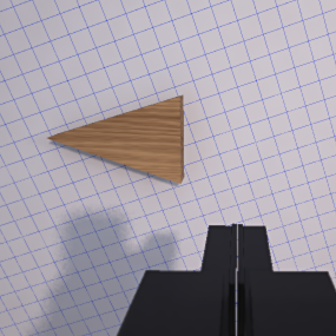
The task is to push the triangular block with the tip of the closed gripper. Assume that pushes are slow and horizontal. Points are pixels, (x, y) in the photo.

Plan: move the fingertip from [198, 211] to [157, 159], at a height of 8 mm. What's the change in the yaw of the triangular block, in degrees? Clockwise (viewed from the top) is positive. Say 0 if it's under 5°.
-20
